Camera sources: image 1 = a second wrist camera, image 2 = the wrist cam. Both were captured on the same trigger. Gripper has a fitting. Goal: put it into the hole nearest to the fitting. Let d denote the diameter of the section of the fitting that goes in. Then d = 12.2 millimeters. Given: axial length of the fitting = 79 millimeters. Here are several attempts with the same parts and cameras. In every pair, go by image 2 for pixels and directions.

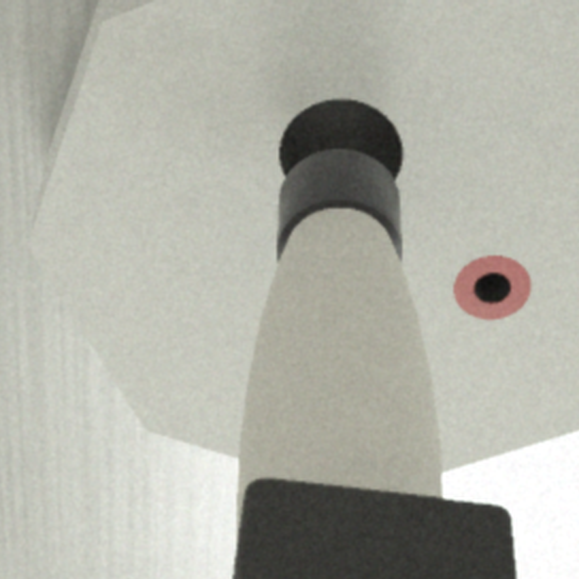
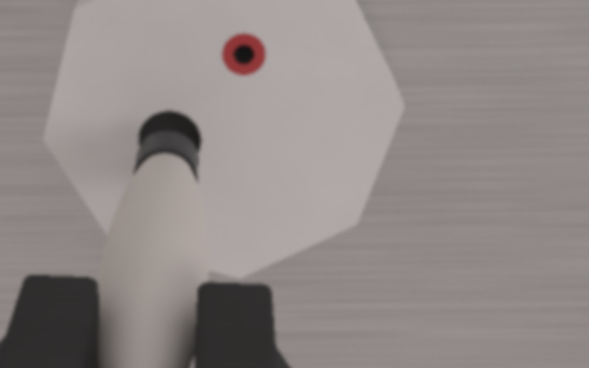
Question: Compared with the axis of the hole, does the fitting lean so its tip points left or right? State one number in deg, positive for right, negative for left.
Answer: 0.0

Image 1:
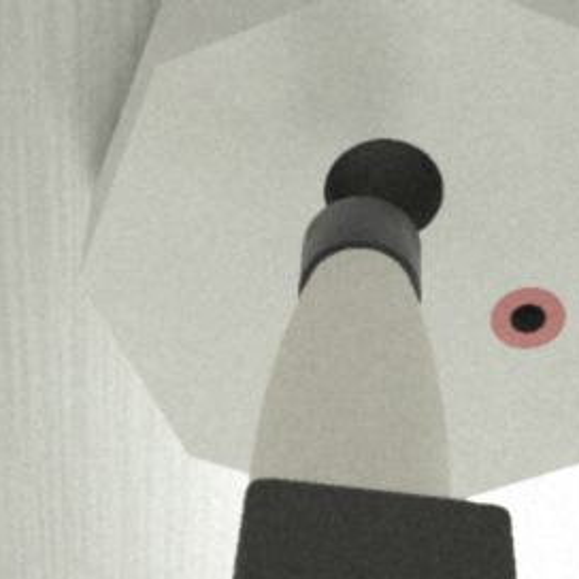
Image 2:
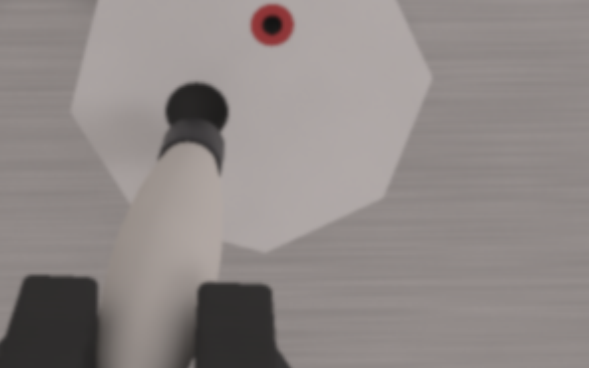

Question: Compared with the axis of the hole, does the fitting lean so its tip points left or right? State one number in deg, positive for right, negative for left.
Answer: 4.6

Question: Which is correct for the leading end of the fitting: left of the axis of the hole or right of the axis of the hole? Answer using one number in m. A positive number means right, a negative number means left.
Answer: 0.000

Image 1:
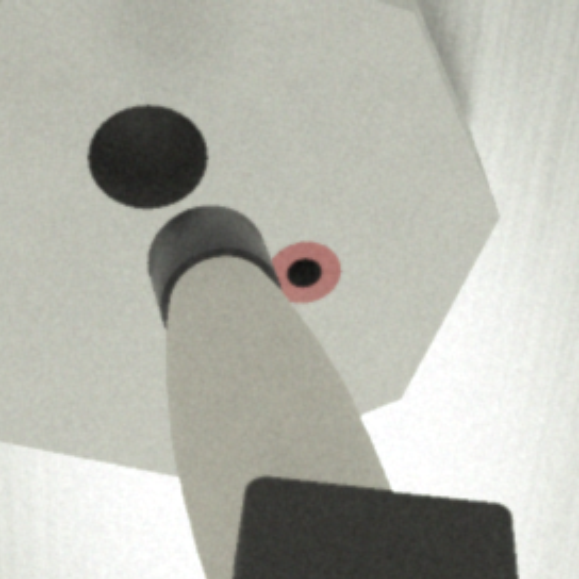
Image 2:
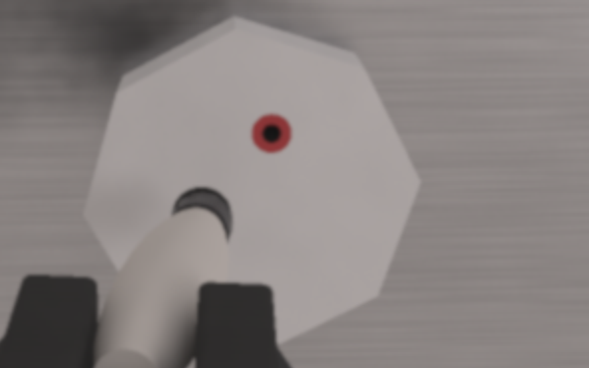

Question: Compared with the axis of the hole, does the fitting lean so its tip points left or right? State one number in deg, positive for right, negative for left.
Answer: 6.8

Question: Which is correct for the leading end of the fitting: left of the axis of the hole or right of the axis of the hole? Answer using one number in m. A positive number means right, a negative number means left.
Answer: 0.000
